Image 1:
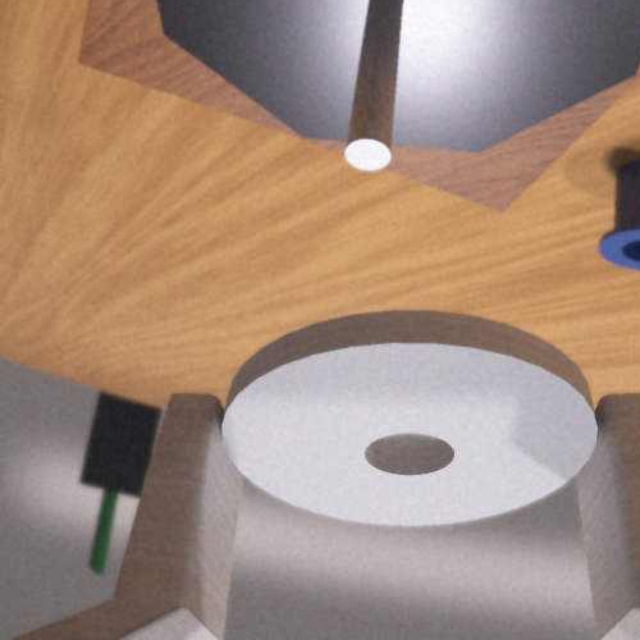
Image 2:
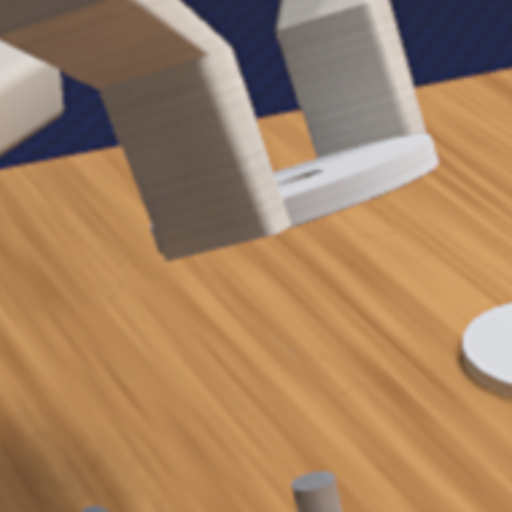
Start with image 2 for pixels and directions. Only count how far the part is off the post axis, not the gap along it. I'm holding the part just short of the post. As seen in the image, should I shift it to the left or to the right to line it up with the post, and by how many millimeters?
To the left, 6 mm
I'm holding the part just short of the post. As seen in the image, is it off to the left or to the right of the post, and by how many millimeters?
To the right, 6 mm
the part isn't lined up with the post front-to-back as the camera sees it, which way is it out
back, away from the camera
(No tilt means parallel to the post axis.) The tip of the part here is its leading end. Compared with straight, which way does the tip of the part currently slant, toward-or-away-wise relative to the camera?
Toward the camera
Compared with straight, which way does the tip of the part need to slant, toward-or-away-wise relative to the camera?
Away from the camera
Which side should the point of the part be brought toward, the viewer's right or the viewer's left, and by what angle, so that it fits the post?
The viewer's left, 7°
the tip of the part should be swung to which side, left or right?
left
